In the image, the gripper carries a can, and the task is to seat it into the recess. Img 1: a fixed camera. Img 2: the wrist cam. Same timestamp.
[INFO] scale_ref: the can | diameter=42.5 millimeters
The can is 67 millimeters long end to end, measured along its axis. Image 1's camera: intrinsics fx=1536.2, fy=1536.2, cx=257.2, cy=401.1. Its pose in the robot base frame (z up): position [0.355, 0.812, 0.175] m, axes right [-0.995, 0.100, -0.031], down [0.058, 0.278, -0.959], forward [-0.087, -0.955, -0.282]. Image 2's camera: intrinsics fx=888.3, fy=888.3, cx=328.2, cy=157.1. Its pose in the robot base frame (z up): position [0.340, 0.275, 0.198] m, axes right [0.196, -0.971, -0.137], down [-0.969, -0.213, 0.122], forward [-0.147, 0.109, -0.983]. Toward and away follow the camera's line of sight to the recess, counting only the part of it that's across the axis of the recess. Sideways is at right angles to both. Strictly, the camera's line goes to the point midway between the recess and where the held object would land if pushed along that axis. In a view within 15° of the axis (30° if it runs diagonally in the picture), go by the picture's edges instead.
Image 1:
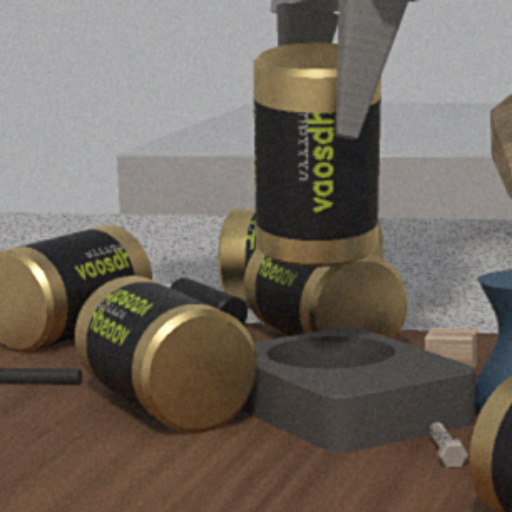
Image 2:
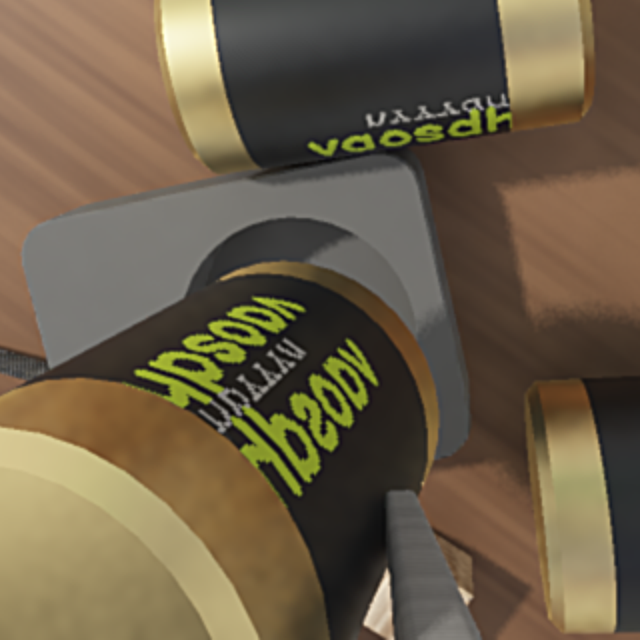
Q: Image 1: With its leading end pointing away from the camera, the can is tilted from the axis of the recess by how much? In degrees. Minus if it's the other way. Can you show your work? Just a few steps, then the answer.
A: If it were straight, the can would be seen about 79° from end-on
It's seen about 70° from end-on
Its back end leans 79 - 70 = 9° nearer to the camera, so its leading end points further from the camera
Answer: 9
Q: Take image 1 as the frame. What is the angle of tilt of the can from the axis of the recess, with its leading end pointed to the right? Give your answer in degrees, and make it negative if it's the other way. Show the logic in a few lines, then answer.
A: Leading end at (316,247)
50 mm back along its center line: (317,107)
If it were straight, that would be at (313,102)
The difference has a component of 3.6 px to the right
At about 2.96 px/mm, that's 3.6 / 2.96 = 1.2 mm
Its back end leans asin(1.2 / 50) = 1° that way, so its leading end points to the left
Answer: -1
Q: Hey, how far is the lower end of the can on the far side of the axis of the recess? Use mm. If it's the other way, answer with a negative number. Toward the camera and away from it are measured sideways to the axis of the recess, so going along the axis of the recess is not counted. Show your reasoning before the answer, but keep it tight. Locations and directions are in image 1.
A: Image 1: leading end at (316,247), recess at (330,351)
Image 2: leading end at (298,401), recess at (296,335)
Let g be the gap along the axis, d the offset away from image 1's camera, and s the offset to the right in image 1
s ≈ -4.2 mm
In image 1 it looks 36.4 mm out along the axis: 0.97 g + 0.25 d = 36.4
In image 2 it looks 4.8 mm across the axis (right is positive): 0.99 d + 0.15 s = 4.8
Solving: g = 36.1 mm, d = 5.5 mm
Answer: 5.5
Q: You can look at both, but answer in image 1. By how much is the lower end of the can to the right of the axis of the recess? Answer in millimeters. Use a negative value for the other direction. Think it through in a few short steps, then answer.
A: Leading end at (316,247), recess at (330,351)
Gap along the axis ≈ 36.2 mm
Pushed straight in, it lands at (318,348)
Its miss has a component of 12.0 px to the left
Scale that way ≈ 2.82 px/mm
Offset = 12.0 / 2.82 = 4.3 mm
Answer: -4.3
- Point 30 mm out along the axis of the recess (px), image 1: (329,268)
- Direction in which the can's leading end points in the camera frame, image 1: [0.01, 0.90, 0.43]
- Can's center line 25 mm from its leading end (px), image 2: (230,473)
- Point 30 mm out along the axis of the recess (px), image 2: (263,396)
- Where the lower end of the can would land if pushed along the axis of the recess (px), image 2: (331,325)
